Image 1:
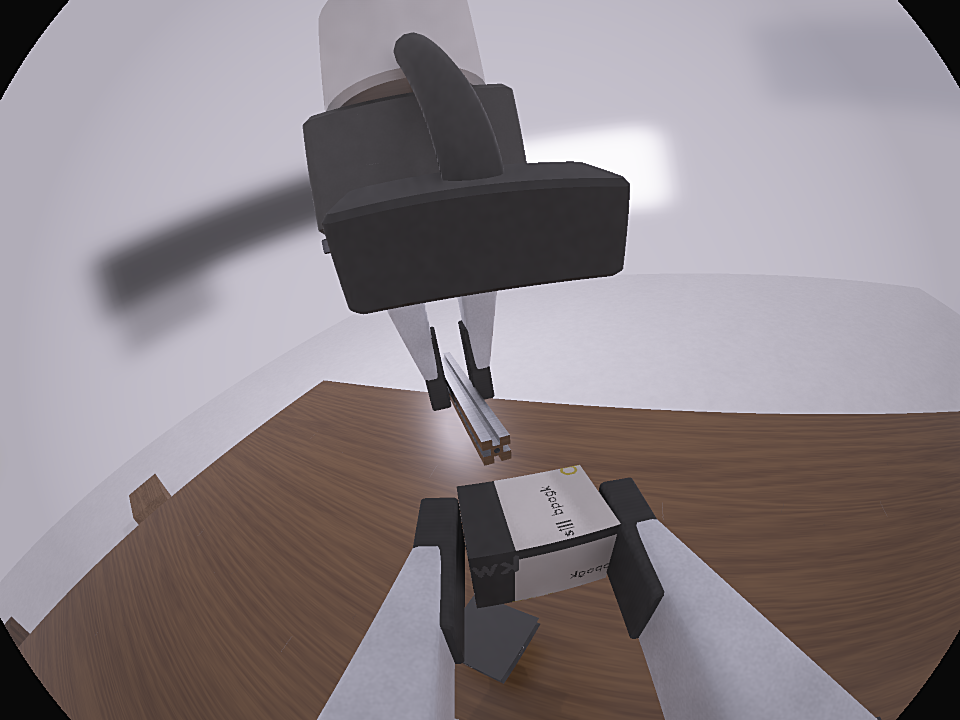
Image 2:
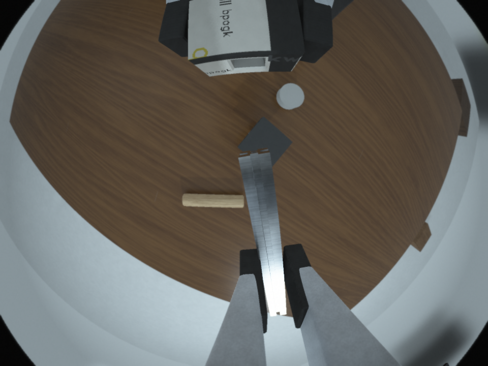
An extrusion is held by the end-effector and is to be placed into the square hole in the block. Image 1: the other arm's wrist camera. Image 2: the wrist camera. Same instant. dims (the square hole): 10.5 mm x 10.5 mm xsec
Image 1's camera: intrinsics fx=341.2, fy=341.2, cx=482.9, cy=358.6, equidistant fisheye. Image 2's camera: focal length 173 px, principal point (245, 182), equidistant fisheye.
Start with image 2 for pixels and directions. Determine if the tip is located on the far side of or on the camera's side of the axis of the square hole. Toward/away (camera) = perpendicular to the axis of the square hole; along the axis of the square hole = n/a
Far side

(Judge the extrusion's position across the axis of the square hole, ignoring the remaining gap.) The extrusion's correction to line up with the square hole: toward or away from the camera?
Toward
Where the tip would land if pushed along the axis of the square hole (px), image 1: (518, 508)
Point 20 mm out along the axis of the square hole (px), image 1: (502, 460)
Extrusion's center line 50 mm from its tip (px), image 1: (462, 394)
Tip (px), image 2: (253, 152)
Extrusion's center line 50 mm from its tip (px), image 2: (271, 259)

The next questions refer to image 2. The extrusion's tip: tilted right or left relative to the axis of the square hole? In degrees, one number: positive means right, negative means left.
-7

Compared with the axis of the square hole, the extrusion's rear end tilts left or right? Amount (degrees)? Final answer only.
Right, 7 degrees
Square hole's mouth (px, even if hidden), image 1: (518, 502)
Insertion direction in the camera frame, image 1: [0.16, 0.31, -0.94]
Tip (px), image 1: (497, 450)
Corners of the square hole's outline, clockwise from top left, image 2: (229, 60), (266, 58), (265, 68), (234, 70)
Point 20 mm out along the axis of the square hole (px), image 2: (252, 124)
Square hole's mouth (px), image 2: (248, 64)
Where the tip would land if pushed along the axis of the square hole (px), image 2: (249, 66)
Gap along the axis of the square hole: 29 mm

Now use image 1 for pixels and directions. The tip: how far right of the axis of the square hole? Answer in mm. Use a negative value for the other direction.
-1

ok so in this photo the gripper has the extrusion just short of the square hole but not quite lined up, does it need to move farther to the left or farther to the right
farther to the right
